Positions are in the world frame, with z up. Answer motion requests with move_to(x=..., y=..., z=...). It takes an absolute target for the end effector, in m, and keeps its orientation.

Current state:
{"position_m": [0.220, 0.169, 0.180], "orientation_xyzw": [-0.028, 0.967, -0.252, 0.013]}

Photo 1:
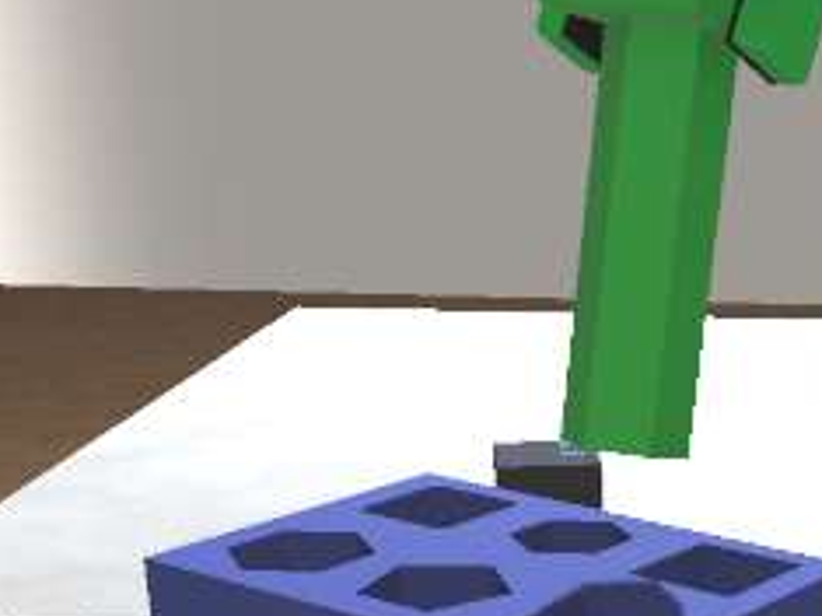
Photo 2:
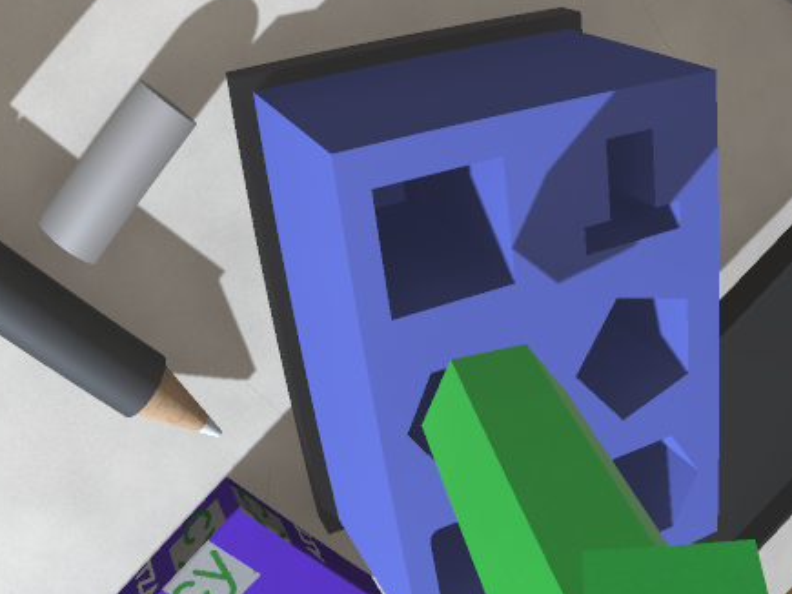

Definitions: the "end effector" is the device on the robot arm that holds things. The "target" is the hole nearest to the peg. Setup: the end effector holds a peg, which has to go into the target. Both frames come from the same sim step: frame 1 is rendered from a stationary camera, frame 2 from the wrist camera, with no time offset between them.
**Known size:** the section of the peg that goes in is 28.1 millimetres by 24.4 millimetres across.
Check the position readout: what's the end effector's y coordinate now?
0.169
